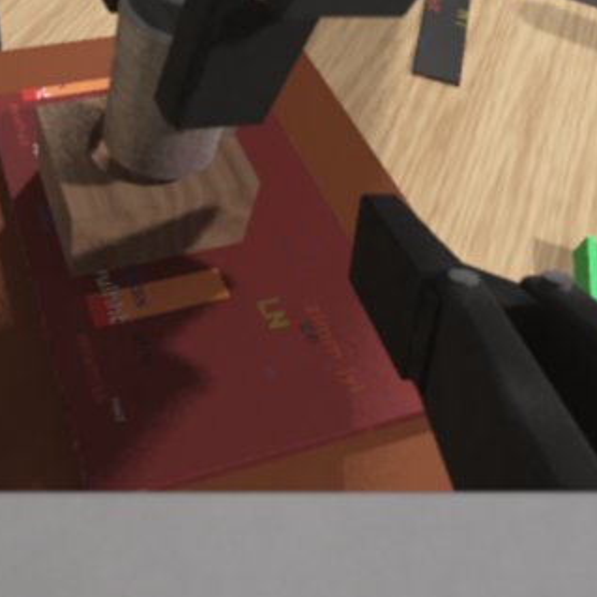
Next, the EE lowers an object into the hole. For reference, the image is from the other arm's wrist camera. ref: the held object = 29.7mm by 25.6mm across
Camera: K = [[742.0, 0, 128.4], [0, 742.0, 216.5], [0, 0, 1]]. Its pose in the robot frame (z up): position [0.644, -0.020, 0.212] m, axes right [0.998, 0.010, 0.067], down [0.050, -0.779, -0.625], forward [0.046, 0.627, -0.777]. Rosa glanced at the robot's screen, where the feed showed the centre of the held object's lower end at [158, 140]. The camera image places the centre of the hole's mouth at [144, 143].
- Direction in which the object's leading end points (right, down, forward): [-0.12, 0.64, 0.76]

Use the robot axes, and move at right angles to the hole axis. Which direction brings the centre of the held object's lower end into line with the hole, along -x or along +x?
-x

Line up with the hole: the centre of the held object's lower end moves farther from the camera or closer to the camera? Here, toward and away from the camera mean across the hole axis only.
Farther

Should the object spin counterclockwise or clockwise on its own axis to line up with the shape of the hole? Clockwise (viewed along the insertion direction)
Clockwise

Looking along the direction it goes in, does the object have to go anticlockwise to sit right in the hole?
No

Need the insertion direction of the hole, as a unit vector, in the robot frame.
[0.00, 0.00, -1.00]

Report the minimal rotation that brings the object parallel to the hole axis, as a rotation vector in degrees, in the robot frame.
[1, -3, 0]

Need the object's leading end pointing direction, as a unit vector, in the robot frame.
[-0.05, -0.02, -1.00]

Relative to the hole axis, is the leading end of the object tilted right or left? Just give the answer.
Left

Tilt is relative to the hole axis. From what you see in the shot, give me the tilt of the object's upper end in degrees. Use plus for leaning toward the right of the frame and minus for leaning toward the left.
3.0°
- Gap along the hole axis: 8.8 mm
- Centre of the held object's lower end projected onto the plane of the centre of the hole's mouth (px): [155, 167]
